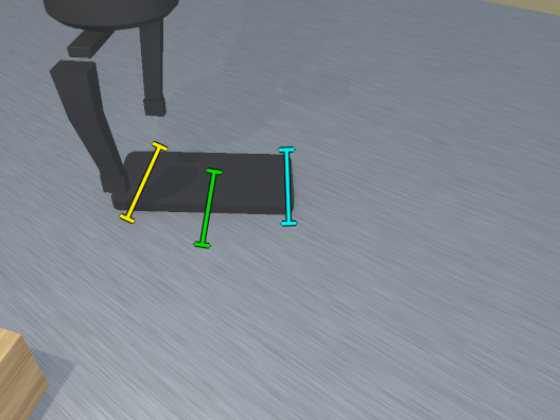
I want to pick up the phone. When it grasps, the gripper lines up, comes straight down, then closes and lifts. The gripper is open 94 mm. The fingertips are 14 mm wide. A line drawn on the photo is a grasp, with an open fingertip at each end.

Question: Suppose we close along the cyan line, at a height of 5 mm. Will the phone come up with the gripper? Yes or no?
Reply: Yes
